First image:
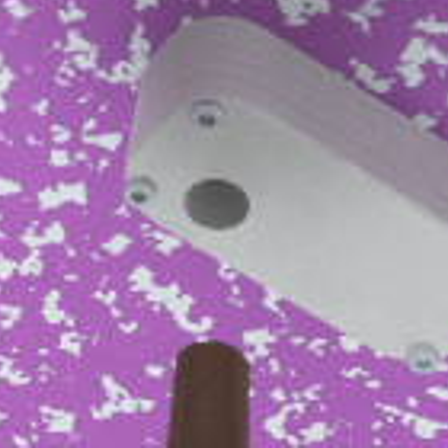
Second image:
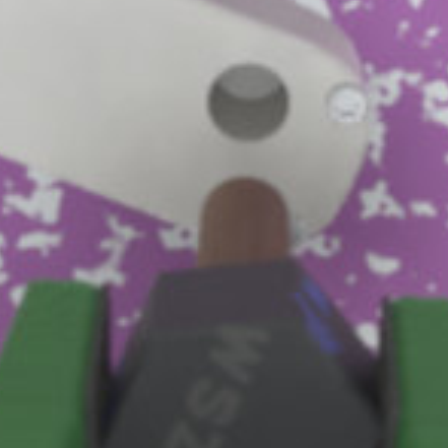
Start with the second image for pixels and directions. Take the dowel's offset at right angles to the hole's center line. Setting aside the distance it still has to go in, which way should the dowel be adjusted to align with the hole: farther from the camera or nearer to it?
Nearer
